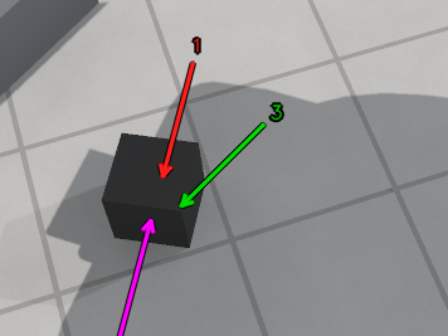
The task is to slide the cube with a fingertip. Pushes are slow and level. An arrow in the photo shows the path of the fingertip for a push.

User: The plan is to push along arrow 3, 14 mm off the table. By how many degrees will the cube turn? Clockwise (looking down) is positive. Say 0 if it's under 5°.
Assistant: 46
